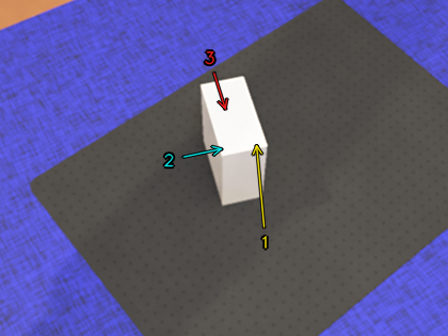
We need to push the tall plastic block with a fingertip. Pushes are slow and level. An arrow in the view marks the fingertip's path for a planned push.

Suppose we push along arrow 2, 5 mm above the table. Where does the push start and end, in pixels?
From [183, 157] to [221, 149]

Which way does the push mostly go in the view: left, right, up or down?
right

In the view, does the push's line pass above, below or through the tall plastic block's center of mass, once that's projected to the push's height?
Above it

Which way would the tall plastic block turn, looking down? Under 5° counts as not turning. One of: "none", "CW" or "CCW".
CW
